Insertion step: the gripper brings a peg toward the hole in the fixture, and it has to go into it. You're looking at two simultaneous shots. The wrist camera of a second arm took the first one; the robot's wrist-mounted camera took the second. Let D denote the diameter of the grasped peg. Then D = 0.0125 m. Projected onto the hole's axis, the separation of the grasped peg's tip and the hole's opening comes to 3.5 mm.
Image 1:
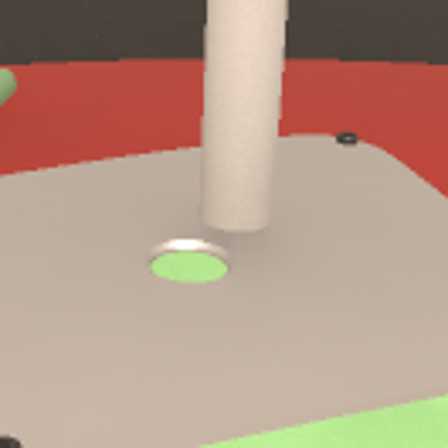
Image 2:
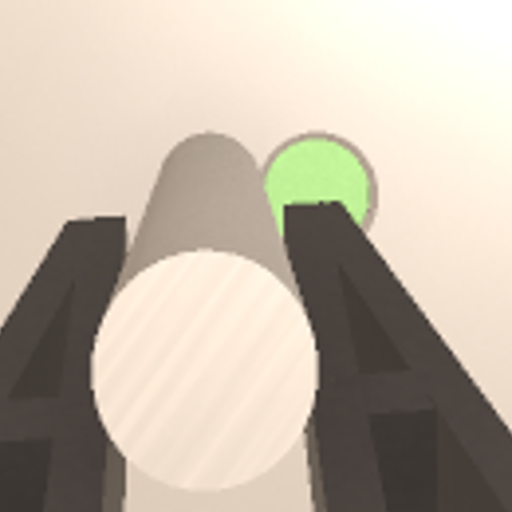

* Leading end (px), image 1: (235, 215)
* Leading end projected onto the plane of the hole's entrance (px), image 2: (209, 183)
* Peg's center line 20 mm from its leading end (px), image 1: (241, 107)
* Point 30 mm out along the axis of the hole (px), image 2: (340, 231)
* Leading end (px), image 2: (209, 186)
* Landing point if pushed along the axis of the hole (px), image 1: (234, 233)
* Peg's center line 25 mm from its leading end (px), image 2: (209, 215)
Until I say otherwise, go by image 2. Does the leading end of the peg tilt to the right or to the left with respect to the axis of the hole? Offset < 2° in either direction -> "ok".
ok
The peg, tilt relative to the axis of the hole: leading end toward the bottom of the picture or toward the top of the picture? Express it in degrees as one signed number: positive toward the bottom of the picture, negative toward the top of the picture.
0
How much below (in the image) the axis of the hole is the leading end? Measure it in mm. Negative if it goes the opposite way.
-1
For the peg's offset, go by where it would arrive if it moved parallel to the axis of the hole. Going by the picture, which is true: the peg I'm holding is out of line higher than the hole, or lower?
higher
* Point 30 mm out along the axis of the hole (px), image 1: (195, 91)
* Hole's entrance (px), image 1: (189, 260)
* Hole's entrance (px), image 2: (317, 195)
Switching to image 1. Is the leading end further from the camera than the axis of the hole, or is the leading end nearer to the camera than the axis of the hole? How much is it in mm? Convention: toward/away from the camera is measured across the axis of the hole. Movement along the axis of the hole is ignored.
11 mm further
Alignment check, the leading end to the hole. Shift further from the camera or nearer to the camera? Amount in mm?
11 mm nearer
